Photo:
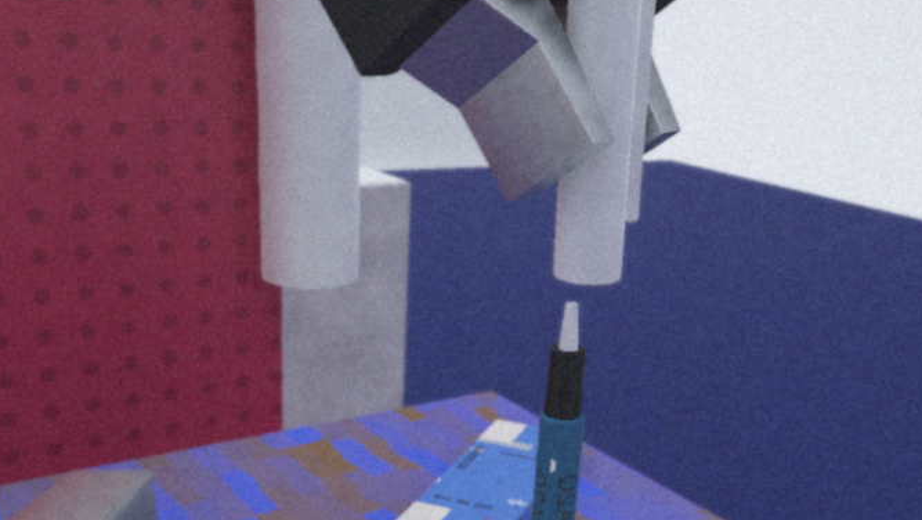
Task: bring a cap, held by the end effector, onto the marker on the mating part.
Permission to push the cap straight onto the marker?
No. Shift the cap 2 mm left and 2 mm toward the camera. Then push it straight on.
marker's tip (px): (571, 303)
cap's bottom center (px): (587, 276)
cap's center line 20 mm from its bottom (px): (594, 162)
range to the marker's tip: 18.9 cm
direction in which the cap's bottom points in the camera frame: [-0.05, 0.93, 0.35]
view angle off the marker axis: 74°
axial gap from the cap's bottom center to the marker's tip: 5 mm
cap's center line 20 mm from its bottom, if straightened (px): (597, 162)
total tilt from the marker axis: 2°
